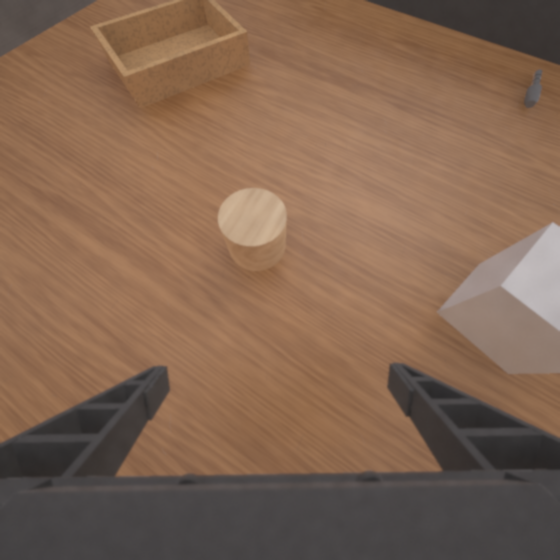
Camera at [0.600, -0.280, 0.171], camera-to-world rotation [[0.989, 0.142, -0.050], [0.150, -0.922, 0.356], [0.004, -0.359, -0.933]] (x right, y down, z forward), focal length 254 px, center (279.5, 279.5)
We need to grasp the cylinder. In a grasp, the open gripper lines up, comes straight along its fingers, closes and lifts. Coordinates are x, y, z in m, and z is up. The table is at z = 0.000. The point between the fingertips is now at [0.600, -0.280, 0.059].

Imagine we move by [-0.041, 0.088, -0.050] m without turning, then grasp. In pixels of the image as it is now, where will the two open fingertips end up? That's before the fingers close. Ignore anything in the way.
[179, 239] and [303, 238]

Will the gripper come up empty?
No

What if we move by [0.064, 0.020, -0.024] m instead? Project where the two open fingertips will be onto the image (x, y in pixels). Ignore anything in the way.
[319, 355] and [493, 353]
